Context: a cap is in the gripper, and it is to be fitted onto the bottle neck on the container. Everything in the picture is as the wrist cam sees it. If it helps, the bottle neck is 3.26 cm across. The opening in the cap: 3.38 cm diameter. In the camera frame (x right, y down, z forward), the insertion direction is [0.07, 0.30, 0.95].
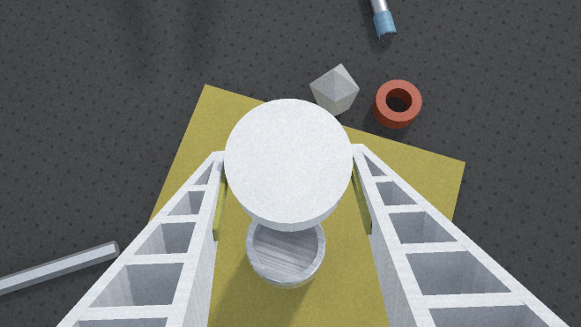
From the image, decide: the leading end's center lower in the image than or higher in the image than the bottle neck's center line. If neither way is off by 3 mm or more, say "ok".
Higher
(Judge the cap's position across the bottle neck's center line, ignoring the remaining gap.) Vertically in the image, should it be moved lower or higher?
Lower
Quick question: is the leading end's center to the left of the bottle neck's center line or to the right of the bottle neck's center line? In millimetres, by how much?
Right, 2.2 mm
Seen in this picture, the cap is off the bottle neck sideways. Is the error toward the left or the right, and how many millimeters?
Toward the right, 2.2 mm
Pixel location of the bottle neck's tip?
(285, 242)
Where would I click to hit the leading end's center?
(288, 174)
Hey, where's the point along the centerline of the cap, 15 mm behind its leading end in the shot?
(288, 163)
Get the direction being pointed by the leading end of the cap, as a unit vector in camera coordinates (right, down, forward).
[0.07, 0.30, 0.95]
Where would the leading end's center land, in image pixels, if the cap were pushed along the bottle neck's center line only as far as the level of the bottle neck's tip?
(289, 198)
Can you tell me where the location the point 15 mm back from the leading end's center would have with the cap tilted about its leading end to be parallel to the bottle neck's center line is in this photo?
(288, 163)
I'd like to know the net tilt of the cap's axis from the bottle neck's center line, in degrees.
0.0°
